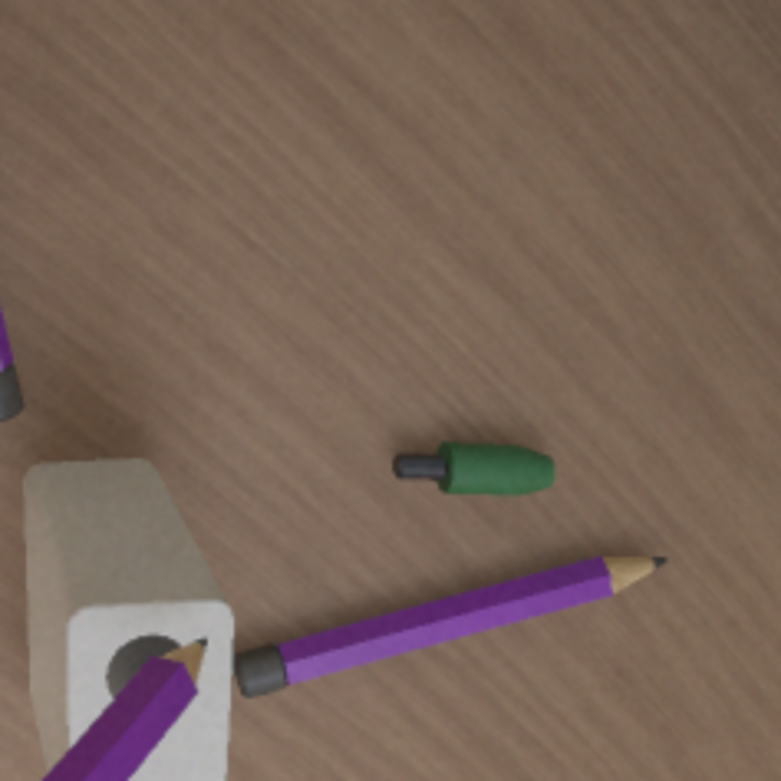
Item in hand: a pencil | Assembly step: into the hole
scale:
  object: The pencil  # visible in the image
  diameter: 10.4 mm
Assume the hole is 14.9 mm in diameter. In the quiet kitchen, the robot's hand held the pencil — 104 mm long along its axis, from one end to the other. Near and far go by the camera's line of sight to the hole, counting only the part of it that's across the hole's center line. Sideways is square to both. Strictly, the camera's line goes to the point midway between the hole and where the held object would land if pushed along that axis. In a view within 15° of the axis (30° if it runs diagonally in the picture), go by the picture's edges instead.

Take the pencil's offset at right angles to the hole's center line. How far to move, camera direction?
5.9 mm away from the camera.

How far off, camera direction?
5.9 mm too close to the camera.

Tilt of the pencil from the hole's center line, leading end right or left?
Right

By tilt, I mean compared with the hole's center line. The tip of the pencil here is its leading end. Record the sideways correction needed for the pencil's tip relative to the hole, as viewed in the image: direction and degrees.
Left, 30.1°
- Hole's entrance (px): [150, 675]
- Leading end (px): [204, 639]
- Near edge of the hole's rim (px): [134, 638]
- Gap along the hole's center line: 6.7 mm
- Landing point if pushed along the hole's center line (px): [196, 622]
